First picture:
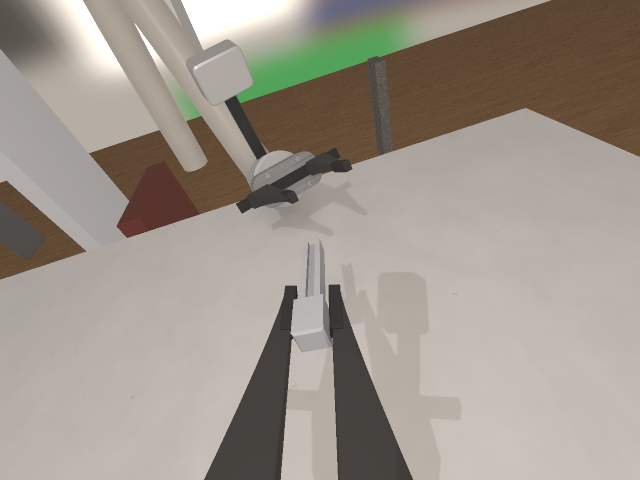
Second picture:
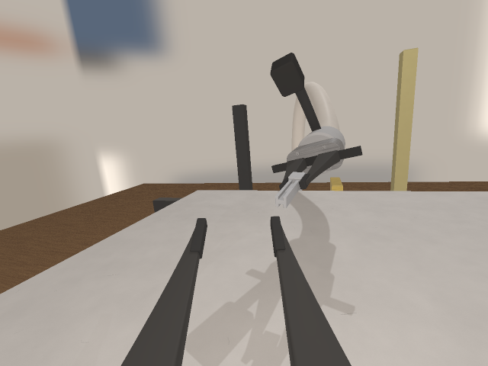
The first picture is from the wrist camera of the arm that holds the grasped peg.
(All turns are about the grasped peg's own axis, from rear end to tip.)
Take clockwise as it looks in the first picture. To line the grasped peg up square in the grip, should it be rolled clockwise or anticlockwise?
Clockwise
